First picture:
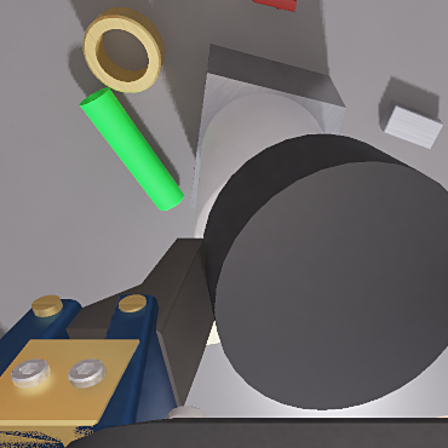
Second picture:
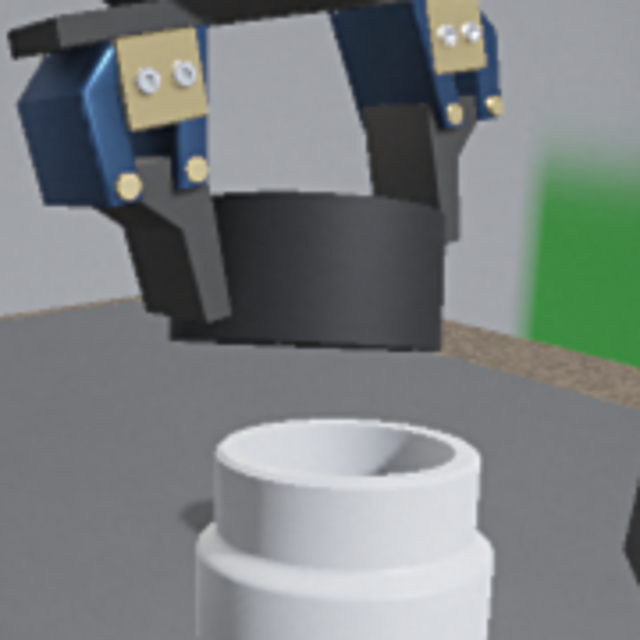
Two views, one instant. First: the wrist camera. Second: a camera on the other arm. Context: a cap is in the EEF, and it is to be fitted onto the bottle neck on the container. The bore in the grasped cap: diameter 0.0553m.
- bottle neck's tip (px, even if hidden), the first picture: (292, 280)
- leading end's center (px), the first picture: (318, 249)
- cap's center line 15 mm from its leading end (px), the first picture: (335, 272)
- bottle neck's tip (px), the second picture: (348, 447)
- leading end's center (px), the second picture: (304, 345)
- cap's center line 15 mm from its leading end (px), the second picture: (307, 277)
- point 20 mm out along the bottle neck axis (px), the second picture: (351, 351)
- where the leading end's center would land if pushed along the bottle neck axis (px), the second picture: (303, 425)
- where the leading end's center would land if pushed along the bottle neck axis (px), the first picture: (308, 219)
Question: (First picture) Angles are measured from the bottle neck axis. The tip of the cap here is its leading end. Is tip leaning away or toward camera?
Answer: away
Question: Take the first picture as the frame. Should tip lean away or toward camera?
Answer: toward
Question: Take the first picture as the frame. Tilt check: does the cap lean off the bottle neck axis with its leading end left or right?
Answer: left
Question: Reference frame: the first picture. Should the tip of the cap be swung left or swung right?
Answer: It should be swung right.
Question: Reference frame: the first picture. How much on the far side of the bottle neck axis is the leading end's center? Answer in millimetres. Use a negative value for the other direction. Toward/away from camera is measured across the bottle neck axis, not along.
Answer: -20
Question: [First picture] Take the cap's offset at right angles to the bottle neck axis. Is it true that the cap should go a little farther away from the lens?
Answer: Yes
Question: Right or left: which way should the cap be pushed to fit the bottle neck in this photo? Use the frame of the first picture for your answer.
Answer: It should be pushed to the left.
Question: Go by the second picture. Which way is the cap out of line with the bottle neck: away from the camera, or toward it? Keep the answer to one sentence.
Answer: It is out of line away from the camera.
